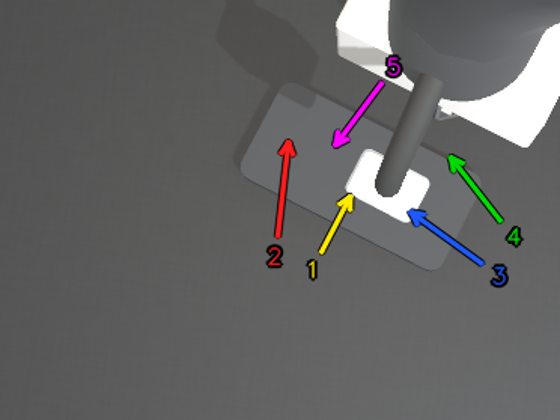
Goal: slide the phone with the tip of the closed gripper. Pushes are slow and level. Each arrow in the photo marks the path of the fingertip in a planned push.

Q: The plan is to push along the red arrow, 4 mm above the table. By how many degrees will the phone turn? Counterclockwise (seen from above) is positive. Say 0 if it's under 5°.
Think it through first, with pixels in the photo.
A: The push goes from [277, 236] to [288, 142].
In the photo, it goes mostly up.
The center of mass is at [360, 176].
The push's line passes left of the center of mass.
Pushing up, left of the center of mass, turns it clockwise.
Answer: -27
